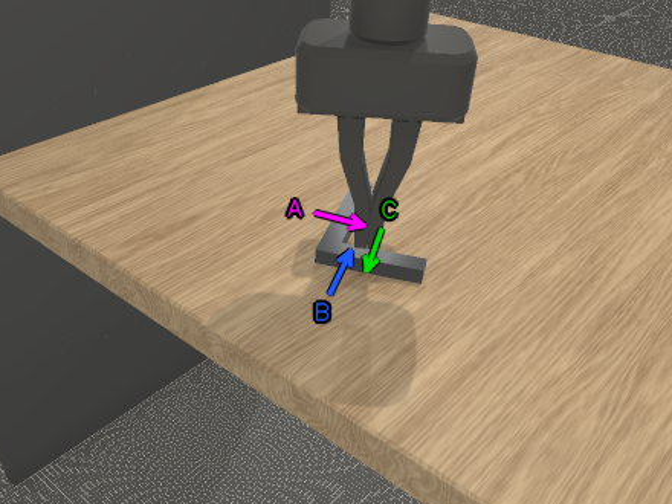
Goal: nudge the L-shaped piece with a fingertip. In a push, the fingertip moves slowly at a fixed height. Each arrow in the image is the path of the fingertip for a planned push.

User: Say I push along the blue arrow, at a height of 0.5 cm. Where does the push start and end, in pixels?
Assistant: From (330, 293) to (350, 251)

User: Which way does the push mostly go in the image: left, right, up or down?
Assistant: up

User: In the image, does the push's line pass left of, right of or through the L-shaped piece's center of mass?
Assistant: Through it

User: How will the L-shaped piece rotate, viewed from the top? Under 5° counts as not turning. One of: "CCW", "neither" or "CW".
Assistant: neither
